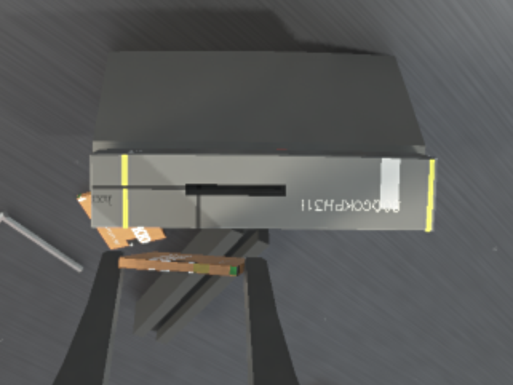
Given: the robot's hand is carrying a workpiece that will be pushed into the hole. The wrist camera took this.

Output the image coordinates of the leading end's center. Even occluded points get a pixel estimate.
(202, 259)
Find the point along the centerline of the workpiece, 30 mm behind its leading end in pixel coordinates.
(178, 266)
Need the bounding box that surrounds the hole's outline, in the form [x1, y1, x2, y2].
[185, 183, 286, 196]
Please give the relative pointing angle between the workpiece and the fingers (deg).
37°
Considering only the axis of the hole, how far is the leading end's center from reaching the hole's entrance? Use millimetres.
Hard to tell from nearly end-on: roughly 3 to 21 mm. A look from the side would settle it.
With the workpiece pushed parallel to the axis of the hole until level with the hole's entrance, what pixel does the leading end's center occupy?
(202, 255)
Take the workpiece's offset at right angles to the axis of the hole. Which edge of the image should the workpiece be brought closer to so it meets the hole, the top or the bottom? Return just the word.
top
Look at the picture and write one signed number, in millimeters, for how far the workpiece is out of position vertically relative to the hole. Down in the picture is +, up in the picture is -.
+16.4 mm
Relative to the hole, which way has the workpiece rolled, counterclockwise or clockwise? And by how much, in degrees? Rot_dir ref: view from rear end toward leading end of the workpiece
Clockwise, 2°
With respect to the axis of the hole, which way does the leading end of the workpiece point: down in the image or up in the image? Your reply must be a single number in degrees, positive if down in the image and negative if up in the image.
10
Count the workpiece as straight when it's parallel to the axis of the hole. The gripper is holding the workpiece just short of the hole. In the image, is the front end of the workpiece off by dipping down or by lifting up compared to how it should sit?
down
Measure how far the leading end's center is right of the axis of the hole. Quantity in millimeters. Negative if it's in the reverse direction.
-7.9
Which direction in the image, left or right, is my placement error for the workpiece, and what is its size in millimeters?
Left, 7.9 mm
